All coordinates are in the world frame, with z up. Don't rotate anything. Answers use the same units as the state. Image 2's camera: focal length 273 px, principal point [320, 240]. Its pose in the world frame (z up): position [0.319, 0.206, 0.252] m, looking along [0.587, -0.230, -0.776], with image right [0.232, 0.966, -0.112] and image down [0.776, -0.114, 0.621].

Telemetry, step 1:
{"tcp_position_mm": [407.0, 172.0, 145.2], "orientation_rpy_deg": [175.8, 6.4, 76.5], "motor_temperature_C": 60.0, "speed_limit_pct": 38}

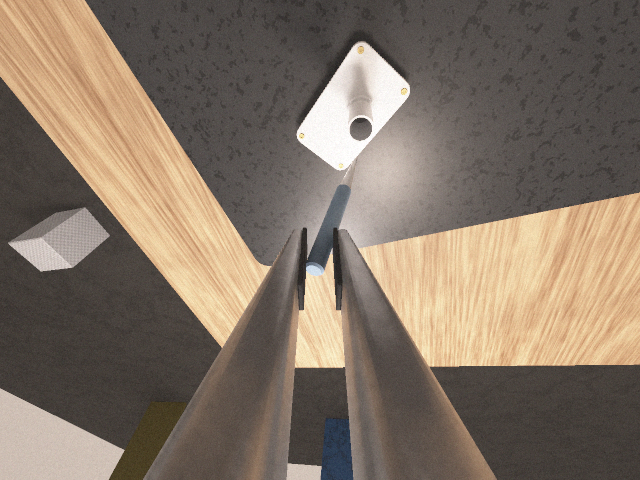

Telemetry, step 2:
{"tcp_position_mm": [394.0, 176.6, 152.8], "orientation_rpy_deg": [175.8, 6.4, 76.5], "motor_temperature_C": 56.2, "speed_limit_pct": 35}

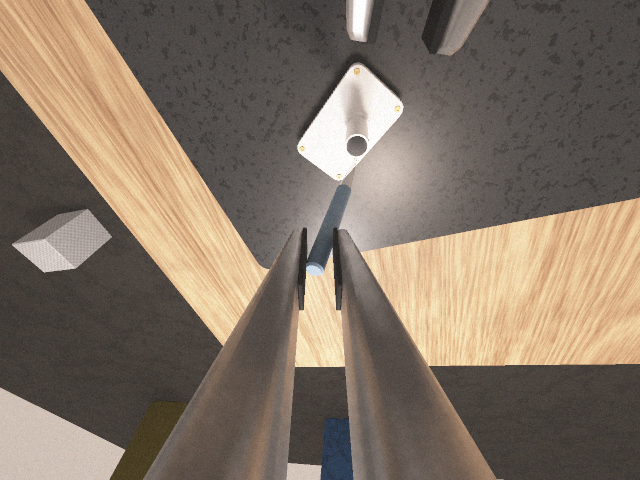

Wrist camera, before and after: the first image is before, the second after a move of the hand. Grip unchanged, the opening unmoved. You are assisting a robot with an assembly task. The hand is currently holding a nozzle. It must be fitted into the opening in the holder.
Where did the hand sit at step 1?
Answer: [407.0, 172.0, 145.2]
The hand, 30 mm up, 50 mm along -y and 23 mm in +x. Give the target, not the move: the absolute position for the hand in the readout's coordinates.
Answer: [417.0, 126.6, 182.8]
